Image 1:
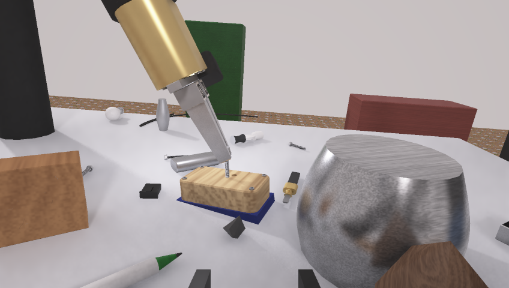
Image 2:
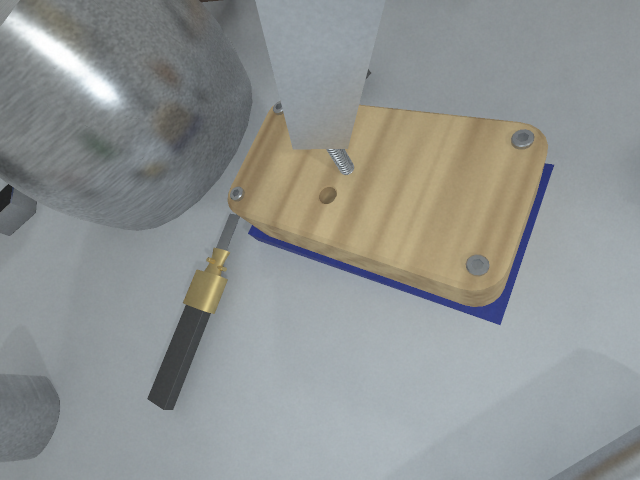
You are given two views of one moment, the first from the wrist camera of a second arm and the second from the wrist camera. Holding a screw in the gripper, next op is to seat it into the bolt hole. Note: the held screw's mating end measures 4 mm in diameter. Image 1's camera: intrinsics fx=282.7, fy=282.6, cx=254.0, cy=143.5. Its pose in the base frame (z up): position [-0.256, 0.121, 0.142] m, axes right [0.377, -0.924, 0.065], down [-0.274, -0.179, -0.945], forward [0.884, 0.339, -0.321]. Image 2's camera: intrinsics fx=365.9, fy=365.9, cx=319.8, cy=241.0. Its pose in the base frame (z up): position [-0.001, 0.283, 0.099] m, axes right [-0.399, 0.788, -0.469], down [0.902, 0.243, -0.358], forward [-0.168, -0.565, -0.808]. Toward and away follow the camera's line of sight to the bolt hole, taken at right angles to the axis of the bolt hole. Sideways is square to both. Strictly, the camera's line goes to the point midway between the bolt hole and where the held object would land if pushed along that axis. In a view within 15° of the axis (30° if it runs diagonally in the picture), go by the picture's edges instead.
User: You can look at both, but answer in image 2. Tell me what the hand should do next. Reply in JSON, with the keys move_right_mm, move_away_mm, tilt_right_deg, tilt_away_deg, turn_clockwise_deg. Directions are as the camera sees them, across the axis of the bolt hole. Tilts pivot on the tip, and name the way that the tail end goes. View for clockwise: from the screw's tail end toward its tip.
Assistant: {"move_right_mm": -8.3, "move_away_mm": -2.0, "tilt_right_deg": -1, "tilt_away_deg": -3, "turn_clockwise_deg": 0}
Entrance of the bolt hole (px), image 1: (234, 175)
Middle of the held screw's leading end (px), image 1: (227, 176)
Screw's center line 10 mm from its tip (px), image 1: (227, 167)
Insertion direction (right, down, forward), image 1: [0.03, 0.96, 0.29]
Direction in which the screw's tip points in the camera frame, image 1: [0.02, 0.94, 0.33]
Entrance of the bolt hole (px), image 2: (327, 194)
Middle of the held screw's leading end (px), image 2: (347, 169)
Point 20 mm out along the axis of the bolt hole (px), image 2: (292, 154)
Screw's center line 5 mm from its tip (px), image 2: (341, 158)
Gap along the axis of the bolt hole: 0.8 mm
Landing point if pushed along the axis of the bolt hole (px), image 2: (348, 170)
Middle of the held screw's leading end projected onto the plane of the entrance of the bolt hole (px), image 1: (227, 177)
